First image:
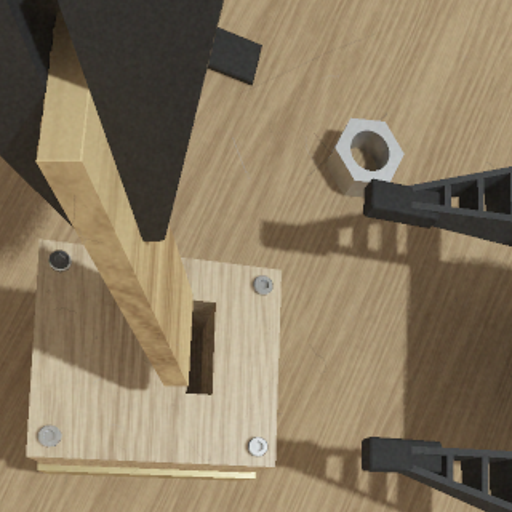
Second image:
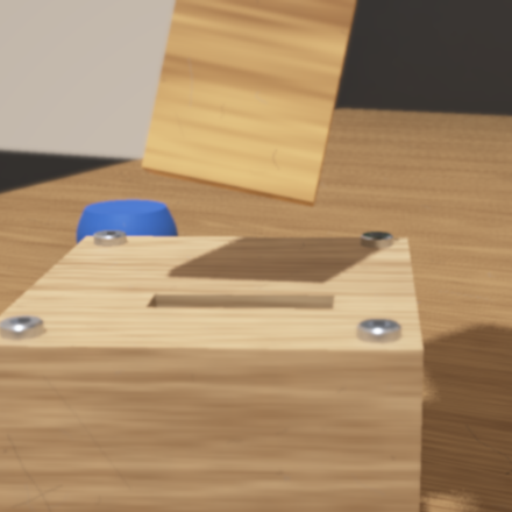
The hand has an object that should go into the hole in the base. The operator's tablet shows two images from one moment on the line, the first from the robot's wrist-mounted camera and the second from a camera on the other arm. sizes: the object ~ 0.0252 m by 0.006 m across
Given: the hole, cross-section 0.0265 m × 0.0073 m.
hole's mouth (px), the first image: (201, 347)
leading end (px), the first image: (179, 340)
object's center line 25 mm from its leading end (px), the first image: (157, 289)
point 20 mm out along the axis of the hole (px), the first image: (210, 329)
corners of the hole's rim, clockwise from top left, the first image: (189, 299), (215, 302), (212, 395), (185, 393)
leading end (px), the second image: (229, 187)
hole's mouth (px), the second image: (241, 301)
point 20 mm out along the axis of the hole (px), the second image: (238, 162)
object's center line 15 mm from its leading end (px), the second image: (249, 86)
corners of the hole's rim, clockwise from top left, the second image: (154, 294), (334, 295), (332, 308), (145, 307)
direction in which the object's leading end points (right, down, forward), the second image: [-0.20, 0.98, 0.02]
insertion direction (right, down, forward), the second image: [0.00, 0.96, 0.29]
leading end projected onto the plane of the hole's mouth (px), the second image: (231, 288)
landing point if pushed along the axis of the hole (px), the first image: (174, 353)
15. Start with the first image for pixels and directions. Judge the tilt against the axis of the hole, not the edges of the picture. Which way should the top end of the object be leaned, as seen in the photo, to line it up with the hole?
Right
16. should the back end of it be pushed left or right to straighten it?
right
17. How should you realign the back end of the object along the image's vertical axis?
Tilt it down
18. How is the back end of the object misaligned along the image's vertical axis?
Tilted up
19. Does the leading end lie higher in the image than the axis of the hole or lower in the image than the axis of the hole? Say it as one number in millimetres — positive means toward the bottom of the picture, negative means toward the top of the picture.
2
